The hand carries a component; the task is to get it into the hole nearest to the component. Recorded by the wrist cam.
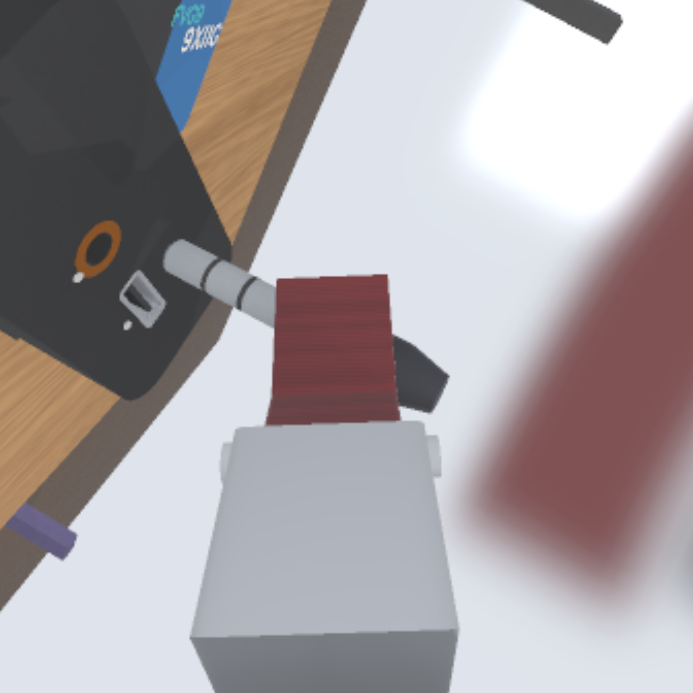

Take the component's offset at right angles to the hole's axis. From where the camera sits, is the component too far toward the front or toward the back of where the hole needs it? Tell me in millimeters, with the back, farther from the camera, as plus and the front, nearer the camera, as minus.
+1.8 mm

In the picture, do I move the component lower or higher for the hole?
Move it lower in the picture.

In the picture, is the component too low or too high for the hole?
It's too high in the picture.

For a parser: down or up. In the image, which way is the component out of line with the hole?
up

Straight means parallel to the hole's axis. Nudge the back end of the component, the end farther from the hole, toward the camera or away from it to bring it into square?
Away from it

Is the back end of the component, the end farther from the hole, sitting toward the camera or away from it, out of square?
Toward the camera

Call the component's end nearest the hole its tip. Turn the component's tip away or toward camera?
toward
